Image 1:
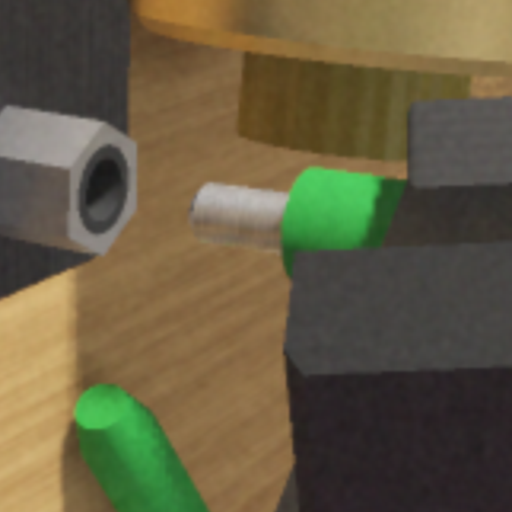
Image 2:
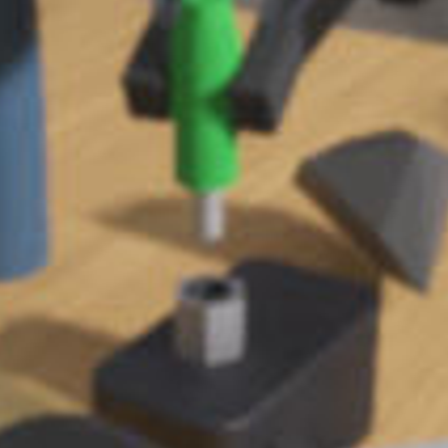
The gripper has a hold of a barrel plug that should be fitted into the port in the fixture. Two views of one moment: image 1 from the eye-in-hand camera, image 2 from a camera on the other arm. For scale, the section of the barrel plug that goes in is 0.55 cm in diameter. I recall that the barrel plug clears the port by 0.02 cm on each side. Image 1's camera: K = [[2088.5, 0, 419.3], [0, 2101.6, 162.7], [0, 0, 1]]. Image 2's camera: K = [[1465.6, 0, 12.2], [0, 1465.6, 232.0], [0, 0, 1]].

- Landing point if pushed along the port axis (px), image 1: (105, 194)
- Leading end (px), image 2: (205, 235)
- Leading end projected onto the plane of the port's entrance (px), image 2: (205, 289)
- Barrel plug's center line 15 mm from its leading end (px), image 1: (347, 232)
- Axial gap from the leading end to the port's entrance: 10.2 mm

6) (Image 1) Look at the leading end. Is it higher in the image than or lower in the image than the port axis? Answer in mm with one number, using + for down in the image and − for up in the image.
0.4

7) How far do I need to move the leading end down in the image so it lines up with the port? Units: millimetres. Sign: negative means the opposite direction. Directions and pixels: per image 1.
-0.4
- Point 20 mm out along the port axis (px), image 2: (209, 182)
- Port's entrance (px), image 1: (103, 189)
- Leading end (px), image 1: (199, 211)
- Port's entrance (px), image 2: (209, 289)

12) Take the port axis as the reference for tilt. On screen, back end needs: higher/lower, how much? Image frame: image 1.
Lower, 2°
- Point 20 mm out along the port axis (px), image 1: (291, 223)
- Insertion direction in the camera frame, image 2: [0.06, 0.90, 0.44]
